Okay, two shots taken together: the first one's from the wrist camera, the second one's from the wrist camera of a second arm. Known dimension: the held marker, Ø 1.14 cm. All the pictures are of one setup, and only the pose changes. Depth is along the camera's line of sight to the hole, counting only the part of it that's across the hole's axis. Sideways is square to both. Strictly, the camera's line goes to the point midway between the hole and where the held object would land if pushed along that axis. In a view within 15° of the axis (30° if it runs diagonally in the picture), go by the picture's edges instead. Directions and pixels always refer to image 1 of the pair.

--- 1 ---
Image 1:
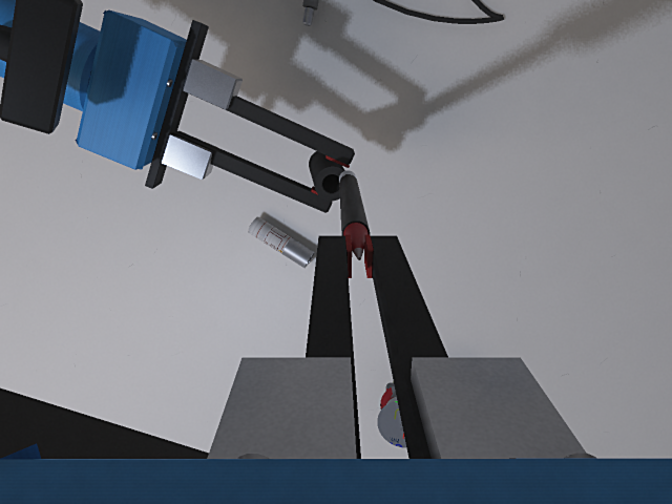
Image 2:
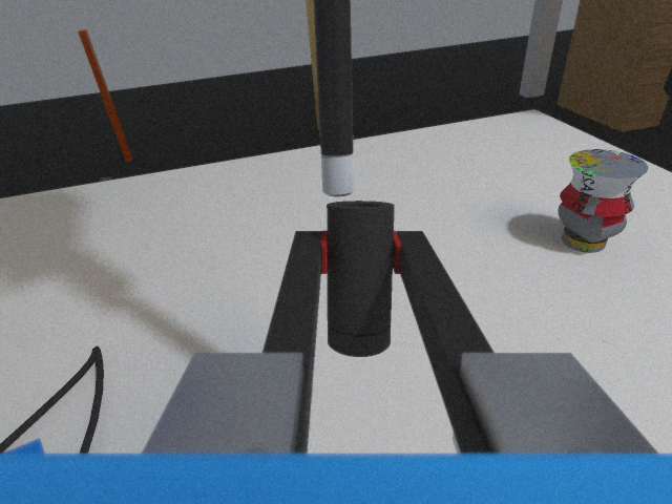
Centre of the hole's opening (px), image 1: (332, 184)

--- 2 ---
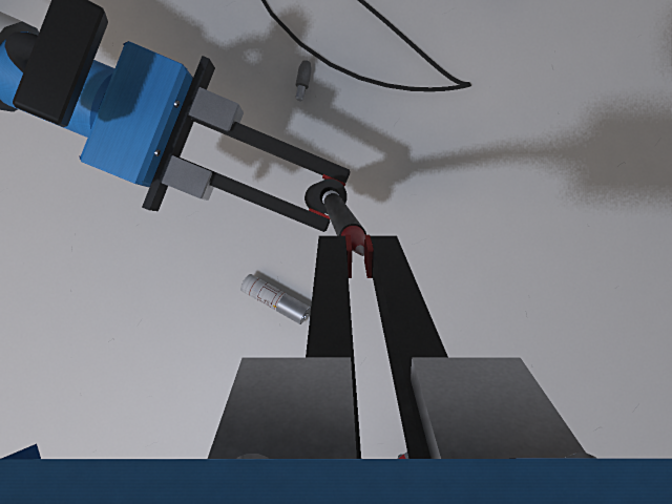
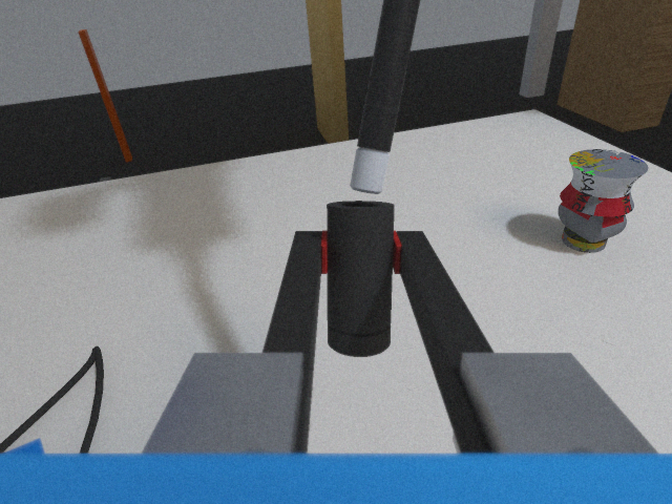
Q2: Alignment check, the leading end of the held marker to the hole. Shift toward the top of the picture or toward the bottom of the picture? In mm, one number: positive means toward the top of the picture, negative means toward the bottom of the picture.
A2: 1.9
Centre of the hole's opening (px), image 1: (329, 196)

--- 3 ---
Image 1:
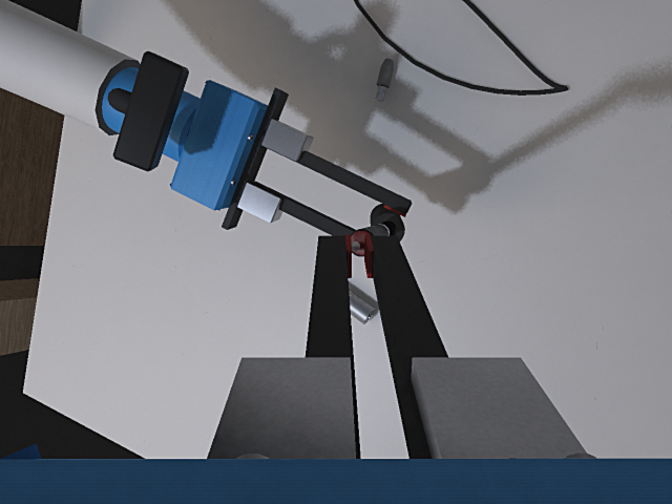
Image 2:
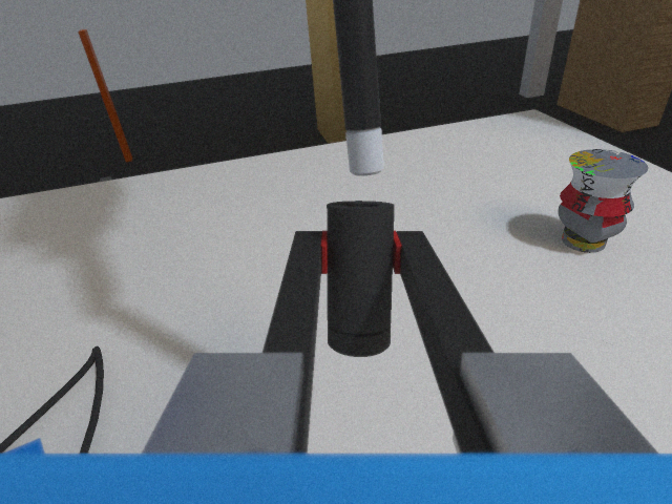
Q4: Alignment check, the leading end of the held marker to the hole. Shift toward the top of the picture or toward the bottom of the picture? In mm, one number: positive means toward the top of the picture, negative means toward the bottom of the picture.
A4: -0.5
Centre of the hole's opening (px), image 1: (387, 230)

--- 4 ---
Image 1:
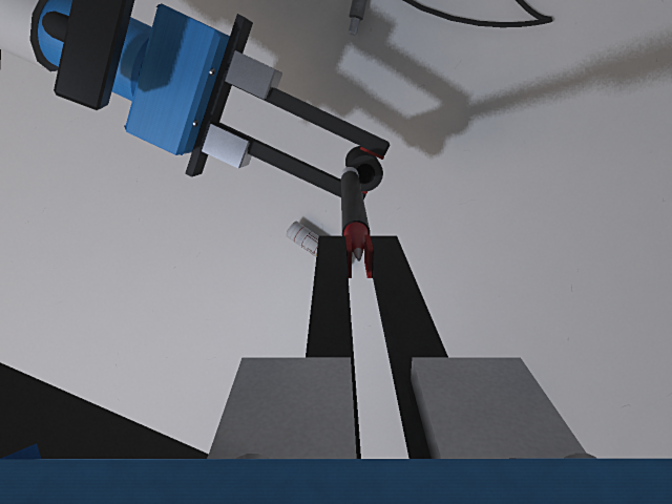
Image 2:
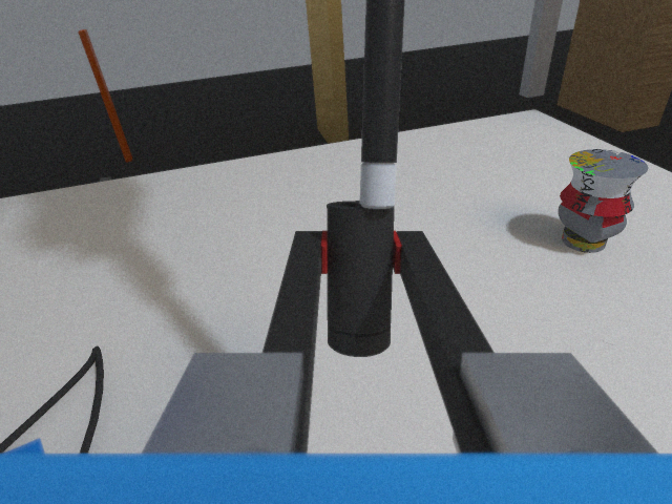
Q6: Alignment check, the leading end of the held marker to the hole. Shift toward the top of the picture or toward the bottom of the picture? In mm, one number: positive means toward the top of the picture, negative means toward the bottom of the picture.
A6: 0.9
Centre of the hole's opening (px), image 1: (365, 173)
